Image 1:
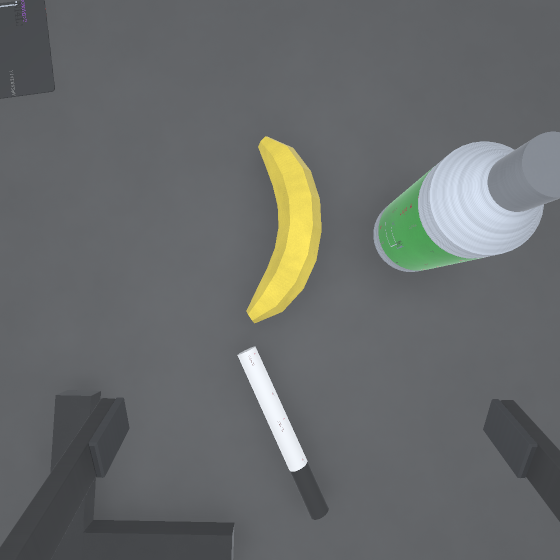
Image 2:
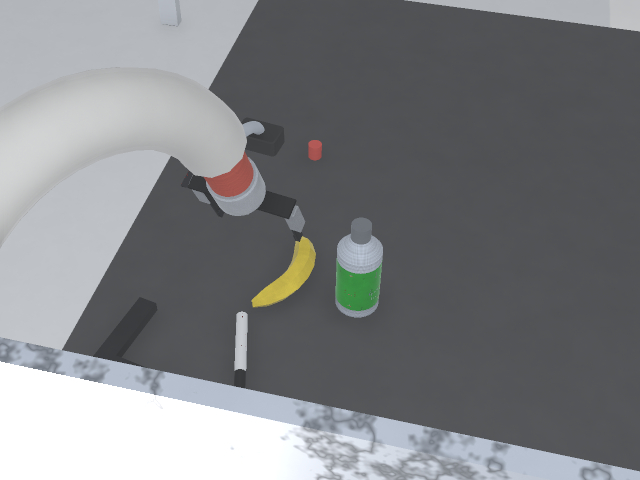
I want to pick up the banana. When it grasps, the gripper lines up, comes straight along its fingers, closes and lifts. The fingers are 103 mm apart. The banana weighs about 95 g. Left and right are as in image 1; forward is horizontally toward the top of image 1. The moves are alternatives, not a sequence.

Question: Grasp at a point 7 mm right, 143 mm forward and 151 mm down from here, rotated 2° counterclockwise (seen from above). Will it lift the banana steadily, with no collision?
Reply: No

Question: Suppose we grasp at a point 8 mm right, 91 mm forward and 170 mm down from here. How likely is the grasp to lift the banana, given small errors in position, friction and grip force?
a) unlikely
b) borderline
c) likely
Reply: b

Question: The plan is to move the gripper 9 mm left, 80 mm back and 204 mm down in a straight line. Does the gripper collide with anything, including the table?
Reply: Yes

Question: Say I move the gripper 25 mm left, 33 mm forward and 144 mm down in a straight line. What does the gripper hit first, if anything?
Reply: Nothing

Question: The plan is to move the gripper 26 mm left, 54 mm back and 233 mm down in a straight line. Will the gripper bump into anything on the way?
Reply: Yes.
